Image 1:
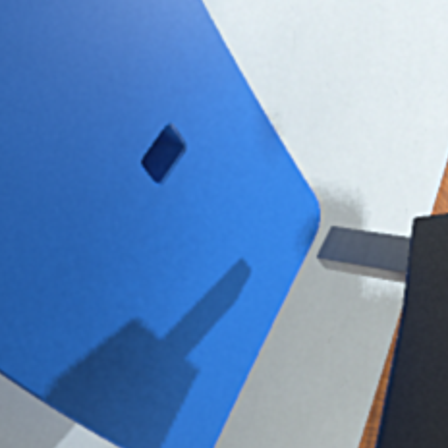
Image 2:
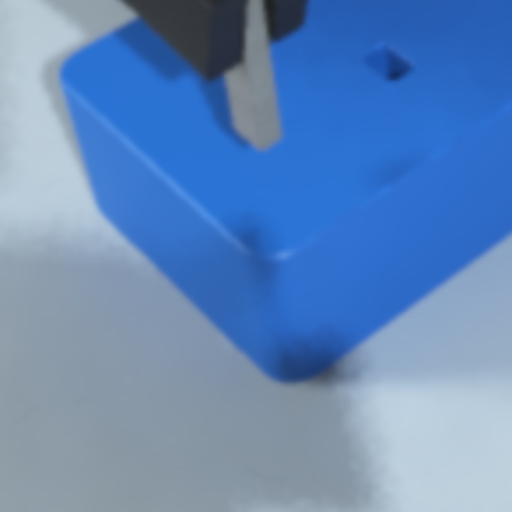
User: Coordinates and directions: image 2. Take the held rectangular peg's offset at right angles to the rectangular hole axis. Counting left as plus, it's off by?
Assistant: 26.7 mm

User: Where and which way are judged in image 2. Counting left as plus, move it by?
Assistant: -26.7 mm

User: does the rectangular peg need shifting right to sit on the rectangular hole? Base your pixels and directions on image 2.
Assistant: yes

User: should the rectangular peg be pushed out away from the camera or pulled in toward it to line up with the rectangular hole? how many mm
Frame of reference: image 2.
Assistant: pushed out away from the camera, 30.4 mm
